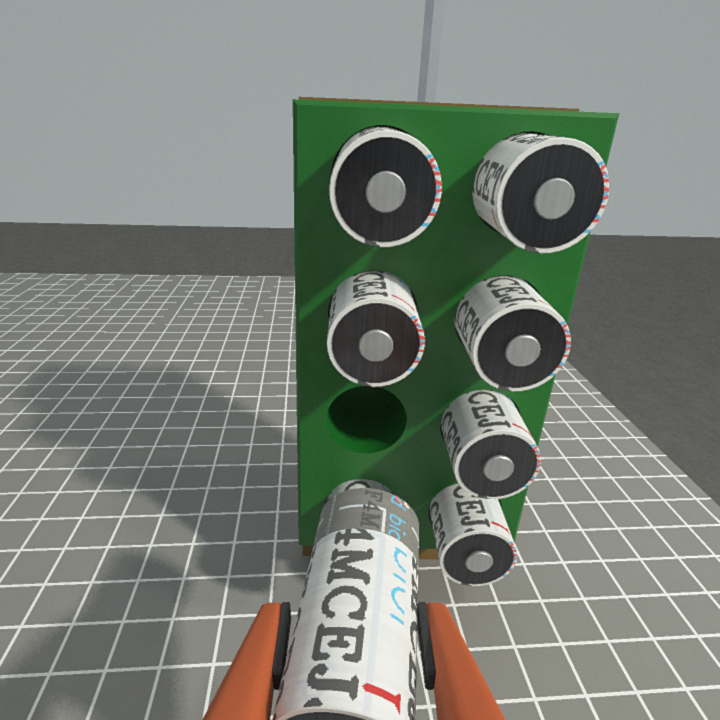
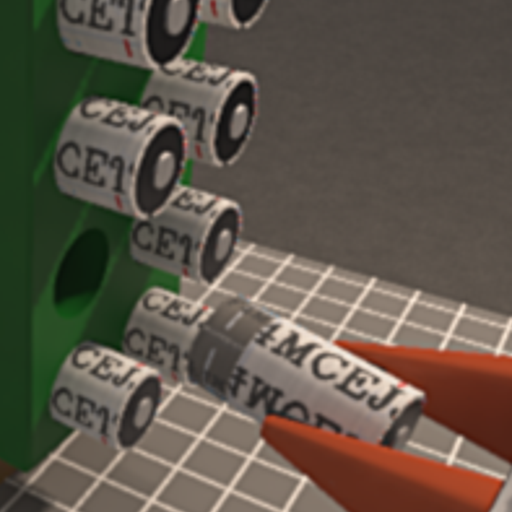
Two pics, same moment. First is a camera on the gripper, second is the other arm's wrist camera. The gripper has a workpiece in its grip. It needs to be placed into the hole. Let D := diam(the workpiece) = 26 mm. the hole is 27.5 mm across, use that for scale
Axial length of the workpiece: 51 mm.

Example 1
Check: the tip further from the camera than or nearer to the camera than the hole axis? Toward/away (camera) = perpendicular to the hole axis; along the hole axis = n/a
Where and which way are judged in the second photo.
further
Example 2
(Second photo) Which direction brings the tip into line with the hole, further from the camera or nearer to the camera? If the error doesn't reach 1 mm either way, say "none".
nearer
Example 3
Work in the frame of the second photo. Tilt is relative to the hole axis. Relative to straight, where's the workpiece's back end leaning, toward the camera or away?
It's leaning toward the camera.
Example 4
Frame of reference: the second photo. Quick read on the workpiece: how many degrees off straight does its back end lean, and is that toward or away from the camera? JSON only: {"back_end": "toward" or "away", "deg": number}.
{"back_end": "toward", "deg": 3}
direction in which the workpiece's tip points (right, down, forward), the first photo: [0.13, -0.49, 0.86]
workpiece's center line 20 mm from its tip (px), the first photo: [360, 592]
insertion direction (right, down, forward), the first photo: [0.00, -0.43, 0.90]
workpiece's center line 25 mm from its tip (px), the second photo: [299, 387]
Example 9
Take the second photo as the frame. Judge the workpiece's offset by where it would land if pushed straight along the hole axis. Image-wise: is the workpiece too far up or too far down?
Too far down
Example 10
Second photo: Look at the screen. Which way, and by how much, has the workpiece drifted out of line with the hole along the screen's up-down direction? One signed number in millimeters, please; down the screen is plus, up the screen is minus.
+2.7 mm
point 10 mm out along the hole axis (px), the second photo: [111, 285]
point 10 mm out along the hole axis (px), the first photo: [367, 438]
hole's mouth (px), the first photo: [366, 420]
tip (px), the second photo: [216, 338]
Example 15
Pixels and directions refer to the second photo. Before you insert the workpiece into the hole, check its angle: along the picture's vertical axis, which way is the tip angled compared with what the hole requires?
Up
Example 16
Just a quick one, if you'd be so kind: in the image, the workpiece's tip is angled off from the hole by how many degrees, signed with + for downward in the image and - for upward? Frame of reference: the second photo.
-8°
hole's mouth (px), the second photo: [81, 273]
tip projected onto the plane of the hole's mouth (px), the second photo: [81, 284]
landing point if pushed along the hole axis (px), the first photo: [365, 428]
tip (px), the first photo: [369, 523]
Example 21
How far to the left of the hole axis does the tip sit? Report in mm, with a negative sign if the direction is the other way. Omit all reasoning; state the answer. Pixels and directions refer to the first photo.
0.3
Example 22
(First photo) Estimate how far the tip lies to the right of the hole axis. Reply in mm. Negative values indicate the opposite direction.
-0.3
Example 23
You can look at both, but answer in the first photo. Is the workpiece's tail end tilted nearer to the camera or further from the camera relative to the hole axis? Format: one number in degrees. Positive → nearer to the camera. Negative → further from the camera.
-4
